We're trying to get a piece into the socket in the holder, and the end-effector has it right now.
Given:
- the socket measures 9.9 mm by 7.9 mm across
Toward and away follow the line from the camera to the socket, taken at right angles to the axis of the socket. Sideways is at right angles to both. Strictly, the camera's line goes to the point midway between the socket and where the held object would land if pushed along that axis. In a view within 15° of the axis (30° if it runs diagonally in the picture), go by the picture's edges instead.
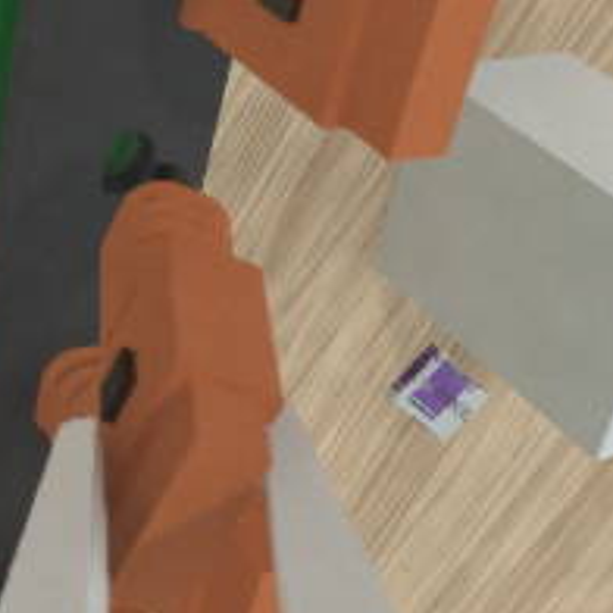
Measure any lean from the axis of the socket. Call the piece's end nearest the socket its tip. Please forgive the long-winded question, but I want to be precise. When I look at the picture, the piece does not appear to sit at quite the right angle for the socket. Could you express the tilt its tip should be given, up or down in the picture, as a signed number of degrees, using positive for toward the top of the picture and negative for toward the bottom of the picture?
-18.1°

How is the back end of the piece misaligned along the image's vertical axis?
Tilted down

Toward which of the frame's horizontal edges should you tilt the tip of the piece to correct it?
Toward the bottom edge

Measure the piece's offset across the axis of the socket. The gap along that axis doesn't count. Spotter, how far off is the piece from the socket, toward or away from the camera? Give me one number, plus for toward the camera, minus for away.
+6 mm

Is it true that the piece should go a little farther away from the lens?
Yes

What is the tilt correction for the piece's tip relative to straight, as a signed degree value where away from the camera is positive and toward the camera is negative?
-21.2°

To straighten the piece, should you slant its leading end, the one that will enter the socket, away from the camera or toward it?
toward

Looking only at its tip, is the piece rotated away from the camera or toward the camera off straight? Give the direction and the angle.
Away from the camera, 21.2°

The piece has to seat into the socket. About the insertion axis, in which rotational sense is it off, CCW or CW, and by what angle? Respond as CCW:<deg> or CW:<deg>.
CW:13.3

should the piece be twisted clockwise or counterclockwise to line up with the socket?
counterclockwise
